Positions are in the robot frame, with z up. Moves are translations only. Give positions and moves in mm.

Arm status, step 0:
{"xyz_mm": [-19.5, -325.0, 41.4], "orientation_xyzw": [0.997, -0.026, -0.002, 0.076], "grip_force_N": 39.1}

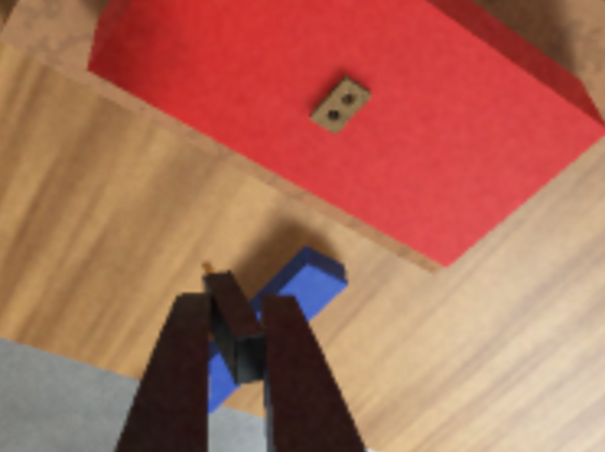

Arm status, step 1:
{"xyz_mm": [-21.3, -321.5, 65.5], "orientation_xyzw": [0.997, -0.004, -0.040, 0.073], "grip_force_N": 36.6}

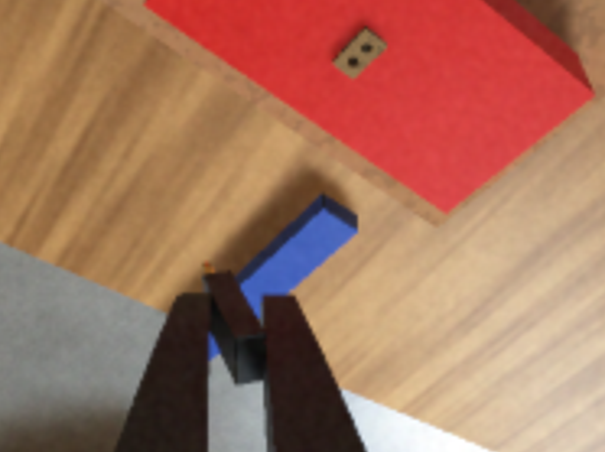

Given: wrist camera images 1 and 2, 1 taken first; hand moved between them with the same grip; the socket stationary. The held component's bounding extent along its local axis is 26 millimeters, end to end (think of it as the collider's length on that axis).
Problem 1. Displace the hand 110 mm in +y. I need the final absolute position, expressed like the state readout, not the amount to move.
[-21.3, -211.5, 65.5]
